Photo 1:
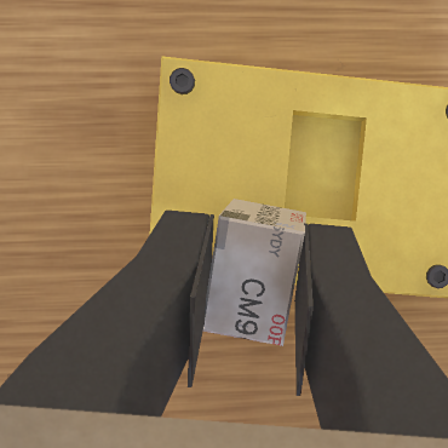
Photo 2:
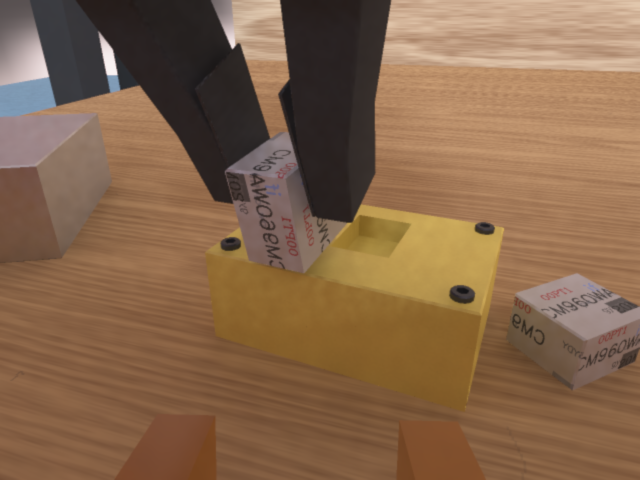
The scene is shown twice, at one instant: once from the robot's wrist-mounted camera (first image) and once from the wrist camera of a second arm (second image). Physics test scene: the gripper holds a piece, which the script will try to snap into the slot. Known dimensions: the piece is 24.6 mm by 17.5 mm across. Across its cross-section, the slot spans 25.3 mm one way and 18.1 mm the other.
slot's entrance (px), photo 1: (324,166)
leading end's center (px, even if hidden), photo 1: (261,255)
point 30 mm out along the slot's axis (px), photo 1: (341,156)
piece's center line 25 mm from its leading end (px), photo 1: (252,280)
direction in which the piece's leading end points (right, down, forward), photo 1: [0.03, -0.27, 0.96]
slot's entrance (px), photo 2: (372,234)
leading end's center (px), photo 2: (299,243)
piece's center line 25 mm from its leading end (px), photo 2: (283,161)
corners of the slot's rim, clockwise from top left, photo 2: (359,214), (411,223), (388,258), (330,246)
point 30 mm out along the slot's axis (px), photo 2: (377,139)
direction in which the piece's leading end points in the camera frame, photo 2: [0.14, 0.83, 0.54]
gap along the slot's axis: 0.0048 m
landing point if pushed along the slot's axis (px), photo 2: (300,258)
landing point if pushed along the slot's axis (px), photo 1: (260,253)
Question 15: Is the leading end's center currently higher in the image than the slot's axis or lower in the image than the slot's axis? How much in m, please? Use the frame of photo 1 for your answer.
lower, 0.0215 m
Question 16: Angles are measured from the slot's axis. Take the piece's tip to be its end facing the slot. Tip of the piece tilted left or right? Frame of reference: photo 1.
Right
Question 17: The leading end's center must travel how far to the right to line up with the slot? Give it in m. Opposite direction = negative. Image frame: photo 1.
0.0159
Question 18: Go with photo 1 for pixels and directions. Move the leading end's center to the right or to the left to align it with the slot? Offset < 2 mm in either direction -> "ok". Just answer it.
right
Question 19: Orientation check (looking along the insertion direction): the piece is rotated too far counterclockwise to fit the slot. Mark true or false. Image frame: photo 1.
False
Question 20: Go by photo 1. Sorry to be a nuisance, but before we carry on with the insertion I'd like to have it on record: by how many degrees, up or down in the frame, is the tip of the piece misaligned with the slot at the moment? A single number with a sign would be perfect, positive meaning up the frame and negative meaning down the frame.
+8.3°
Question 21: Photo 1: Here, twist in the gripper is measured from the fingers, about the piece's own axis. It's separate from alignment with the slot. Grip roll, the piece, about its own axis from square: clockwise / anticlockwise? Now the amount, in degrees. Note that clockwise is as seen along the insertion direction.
clockwise, 4.8 deg
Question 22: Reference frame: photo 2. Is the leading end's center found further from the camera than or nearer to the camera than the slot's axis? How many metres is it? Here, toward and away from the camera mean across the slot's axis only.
nearer, 0.0160 m
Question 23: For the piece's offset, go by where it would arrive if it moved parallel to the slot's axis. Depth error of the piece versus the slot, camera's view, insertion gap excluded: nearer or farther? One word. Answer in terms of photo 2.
nearer
